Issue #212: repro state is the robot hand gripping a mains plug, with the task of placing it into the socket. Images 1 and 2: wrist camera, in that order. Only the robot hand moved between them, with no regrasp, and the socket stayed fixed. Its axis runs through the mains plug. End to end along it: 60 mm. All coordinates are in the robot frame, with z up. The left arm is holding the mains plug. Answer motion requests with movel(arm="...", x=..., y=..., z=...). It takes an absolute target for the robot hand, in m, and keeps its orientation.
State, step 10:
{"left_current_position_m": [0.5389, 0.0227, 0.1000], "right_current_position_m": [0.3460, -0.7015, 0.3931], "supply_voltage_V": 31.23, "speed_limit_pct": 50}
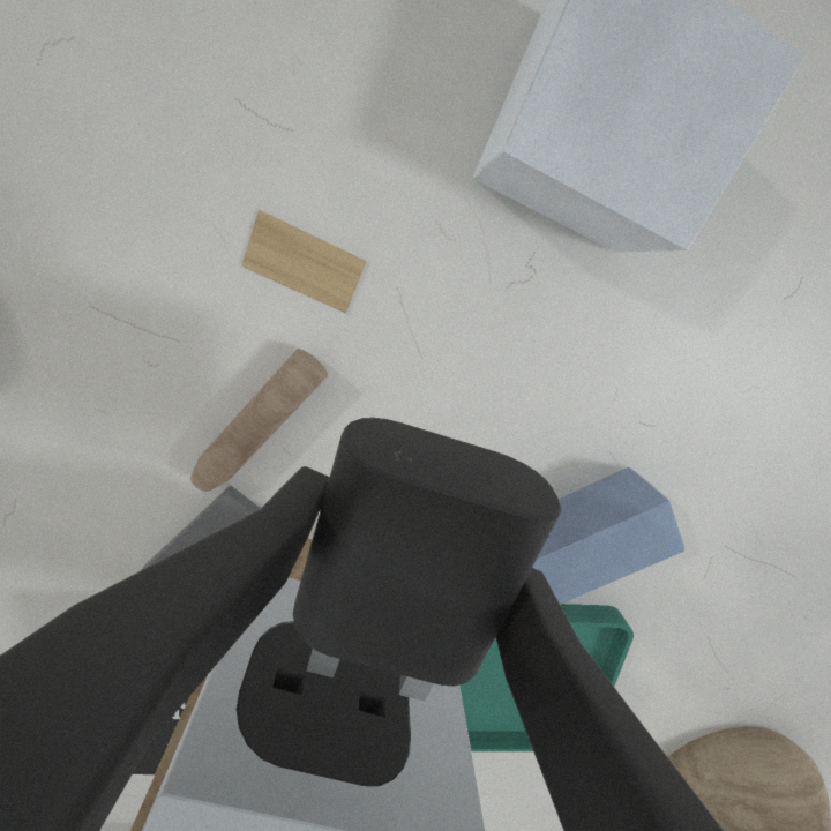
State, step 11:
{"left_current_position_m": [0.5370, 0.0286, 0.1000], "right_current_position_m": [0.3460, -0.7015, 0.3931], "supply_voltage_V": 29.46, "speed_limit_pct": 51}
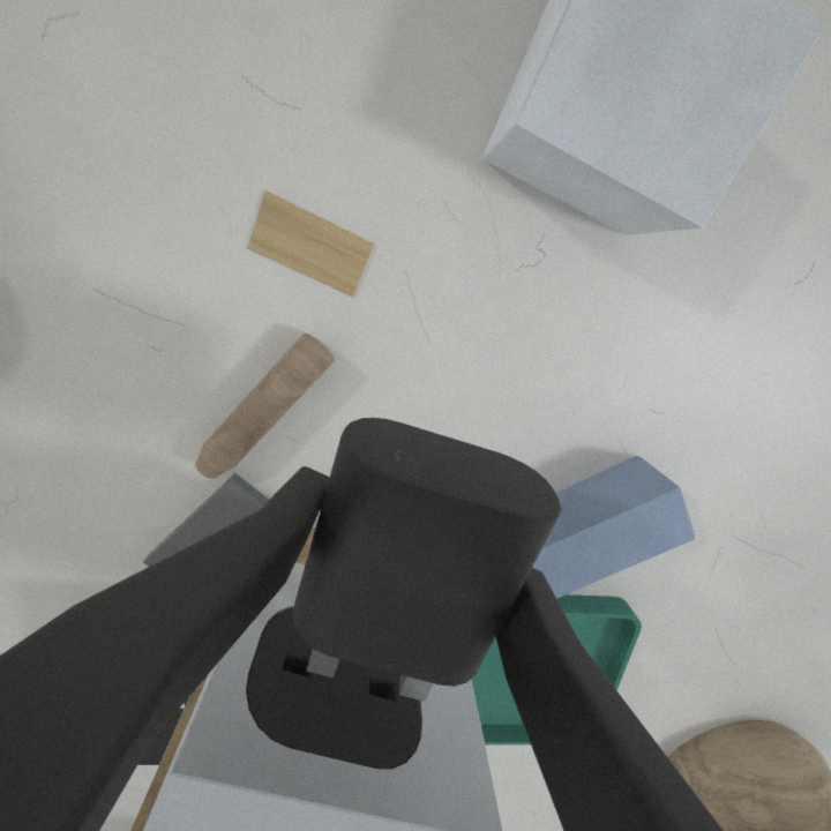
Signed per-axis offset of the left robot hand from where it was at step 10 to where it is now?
[-0.0019, 0.0059, 0.0000]

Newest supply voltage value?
29.46 V
